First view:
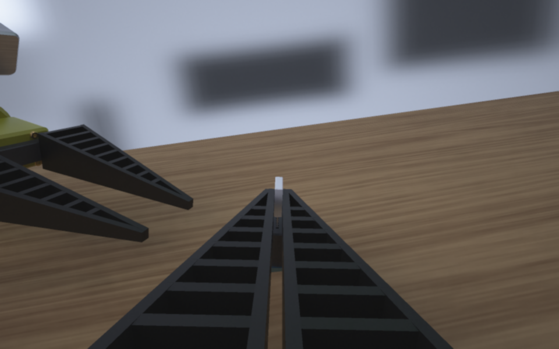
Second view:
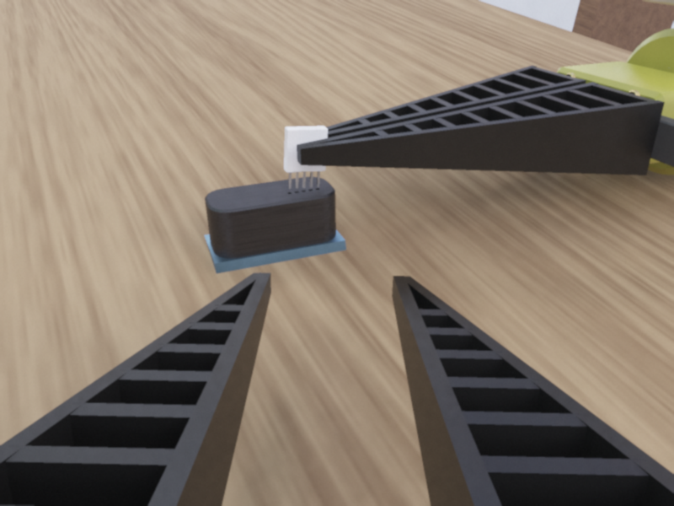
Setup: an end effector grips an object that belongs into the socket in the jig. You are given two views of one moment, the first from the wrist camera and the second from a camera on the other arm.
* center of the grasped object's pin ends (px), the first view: (277, 220)
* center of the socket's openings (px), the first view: (277, 223)
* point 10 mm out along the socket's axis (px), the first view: (277, 204)
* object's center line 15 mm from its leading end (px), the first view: (278, 193)
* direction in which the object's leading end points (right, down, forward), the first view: [-0.04, 0.92, 0.39]
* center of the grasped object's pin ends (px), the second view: (303, 187)
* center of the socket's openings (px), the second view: (303, 191)
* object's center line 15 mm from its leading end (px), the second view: (305, 144)
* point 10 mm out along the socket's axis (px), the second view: (302, 163)
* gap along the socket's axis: 1.3 mm
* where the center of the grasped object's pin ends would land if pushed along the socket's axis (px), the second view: (304, 191)
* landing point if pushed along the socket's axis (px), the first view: (277, 223)
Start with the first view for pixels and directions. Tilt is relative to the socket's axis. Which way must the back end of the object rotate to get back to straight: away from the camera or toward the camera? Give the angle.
Away from the camera, 5°
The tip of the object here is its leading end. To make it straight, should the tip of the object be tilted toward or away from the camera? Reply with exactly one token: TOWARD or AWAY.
TOWARD
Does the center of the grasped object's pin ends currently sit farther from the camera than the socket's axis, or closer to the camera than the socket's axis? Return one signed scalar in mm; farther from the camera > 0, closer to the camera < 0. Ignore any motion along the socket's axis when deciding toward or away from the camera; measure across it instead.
-0.1
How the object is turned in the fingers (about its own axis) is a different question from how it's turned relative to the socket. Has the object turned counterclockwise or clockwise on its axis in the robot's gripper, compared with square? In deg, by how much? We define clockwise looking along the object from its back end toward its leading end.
0°
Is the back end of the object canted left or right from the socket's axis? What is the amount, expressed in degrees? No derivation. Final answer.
1° right
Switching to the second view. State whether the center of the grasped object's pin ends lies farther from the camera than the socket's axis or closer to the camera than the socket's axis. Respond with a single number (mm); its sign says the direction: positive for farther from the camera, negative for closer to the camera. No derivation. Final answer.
0.0
